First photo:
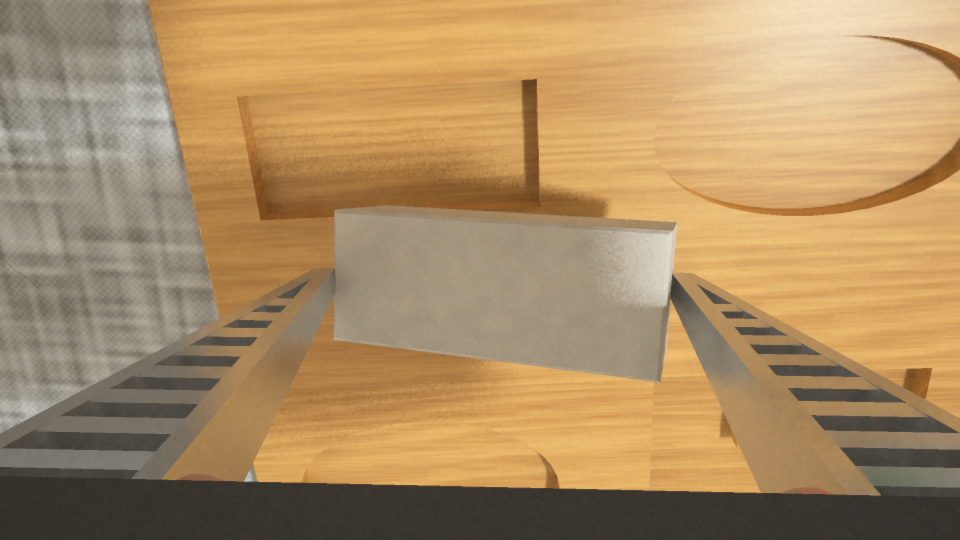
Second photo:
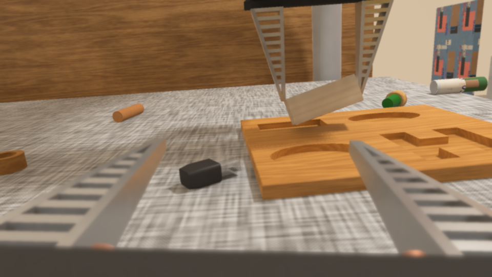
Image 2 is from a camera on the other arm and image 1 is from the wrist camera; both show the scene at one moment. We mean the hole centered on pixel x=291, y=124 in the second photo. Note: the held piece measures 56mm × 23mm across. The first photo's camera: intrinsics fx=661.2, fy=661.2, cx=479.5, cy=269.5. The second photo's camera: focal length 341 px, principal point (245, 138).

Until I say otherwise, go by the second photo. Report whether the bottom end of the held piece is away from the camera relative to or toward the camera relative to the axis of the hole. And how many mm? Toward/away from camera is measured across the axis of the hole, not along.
15.1 mm toward
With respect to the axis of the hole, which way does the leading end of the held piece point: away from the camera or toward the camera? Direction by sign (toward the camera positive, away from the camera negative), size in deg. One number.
10
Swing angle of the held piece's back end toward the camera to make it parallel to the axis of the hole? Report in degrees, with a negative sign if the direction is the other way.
10
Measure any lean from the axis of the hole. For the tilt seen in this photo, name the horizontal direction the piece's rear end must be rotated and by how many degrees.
Right, 19°
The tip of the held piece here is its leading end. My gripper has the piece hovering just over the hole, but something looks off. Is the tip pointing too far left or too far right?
Too far right.
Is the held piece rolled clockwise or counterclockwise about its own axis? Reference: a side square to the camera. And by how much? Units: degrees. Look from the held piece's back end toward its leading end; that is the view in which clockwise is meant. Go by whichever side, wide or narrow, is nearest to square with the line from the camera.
12 degrees counterclockwise
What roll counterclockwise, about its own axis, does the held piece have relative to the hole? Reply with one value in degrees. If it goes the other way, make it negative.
-3
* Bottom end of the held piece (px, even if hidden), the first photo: (520, 273)
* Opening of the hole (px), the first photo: (392, 153)
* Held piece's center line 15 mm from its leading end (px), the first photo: (498, 284)
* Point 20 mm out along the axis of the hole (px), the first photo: (373, 177)
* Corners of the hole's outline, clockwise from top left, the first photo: (236, 96), (536, 79), (540, 207), (260, 220)
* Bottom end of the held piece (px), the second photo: (326, 113)
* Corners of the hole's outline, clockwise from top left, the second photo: (257, 124), (319, 119), (328, 125), (260, 130)
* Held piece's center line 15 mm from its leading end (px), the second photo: (320, 95)
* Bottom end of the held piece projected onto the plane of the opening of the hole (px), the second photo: (326, 128)
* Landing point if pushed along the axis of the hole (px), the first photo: (519, 251)
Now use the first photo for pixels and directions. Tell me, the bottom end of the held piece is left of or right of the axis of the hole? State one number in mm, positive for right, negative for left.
29.9
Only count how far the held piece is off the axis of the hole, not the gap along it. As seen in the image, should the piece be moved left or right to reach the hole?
Left
